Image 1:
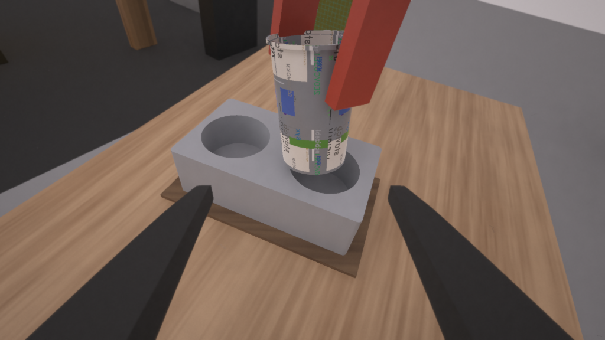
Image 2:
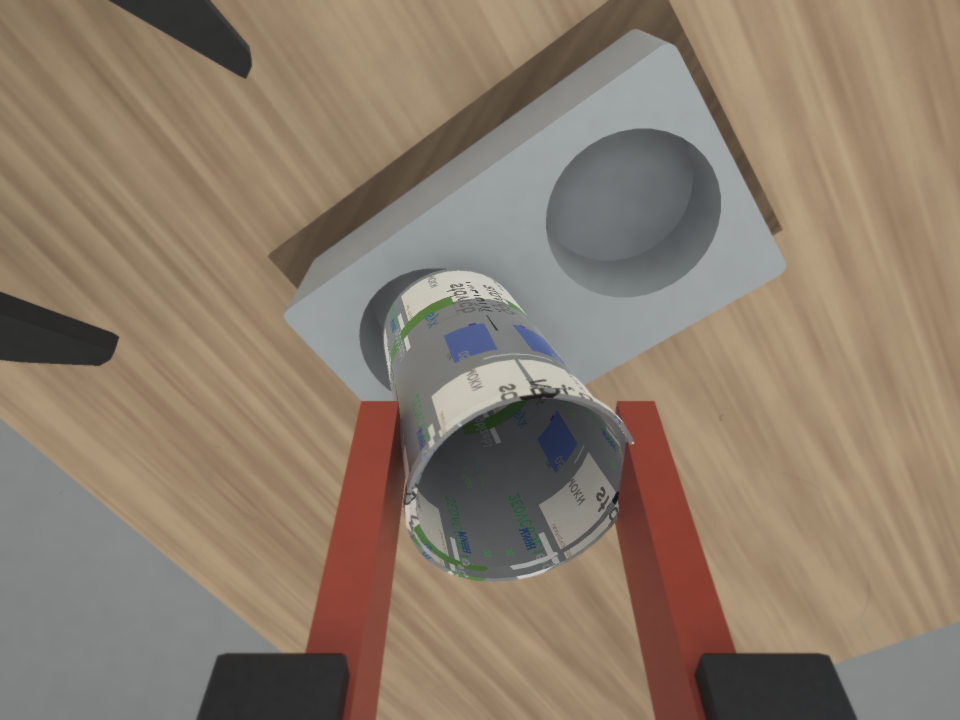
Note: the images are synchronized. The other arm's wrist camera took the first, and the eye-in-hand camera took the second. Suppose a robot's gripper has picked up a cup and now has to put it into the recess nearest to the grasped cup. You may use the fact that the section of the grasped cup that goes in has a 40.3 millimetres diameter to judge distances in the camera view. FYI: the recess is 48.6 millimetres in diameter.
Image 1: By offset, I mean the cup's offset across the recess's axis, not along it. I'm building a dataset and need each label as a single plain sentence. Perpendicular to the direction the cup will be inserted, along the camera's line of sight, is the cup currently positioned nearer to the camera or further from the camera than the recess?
It is positioned nearer to the camera.
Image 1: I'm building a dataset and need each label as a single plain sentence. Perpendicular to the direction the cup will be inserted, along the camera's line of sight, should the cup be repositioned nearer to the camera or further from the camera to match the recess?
It should be repositioned further from the camera.
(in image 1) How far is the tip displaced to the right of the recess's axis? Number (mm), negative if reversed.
-8.3
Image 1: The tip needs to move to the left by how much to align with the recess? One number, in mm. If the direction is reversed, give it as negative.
-8.3
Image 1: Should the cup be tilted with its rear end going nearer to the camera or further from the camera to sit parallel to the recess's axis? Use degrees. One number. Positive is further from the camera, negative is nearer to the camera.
-10
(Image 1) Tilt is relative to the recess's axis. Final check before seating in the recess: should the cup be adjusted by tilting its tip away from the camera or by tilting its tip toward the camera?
It should be adjusted by tilting its tip 10° away from the camera.
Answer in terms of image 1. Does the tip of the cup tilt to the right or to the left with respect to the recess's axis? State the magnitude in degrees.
Right, 10 deg
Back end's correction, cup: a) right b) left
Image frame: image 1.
a
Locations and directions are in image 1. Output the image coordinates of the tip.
[313, 157]
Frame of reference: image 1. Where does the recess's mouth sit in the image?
[324, 166]
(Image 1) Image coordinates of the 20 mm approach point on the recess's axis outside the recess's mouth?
[330, 143]
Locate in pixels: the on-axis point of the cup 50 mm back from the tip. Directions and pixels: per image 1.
[314, 80]
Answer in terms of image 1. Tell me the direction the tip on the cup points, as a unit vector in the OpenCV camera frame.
[0.01, 0.83, 0.56]
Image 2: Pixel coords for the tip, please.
[451, 332]
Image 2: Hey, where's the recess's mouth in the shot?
[438, 341]
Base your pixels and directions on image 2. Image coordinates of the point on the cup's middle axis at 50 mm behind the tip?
[496, 431]
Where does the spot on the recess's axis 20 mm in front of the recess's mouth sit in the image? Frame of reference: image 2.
[434, 375]
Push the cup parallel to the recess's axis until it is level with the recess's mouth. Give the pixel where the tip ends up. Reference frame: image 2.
[452, 320]
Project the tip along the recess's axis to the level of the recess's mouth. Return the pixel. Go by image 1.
[312, 165]
